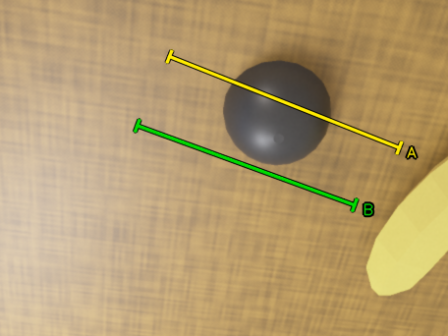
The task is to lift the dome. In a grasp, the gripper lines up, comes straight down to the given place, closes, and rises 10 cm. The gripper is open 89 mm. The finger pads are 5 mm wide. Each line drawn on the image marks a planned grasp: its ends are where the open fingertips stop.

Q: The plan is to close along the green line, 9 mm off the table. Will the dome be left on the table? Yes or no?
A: Yes
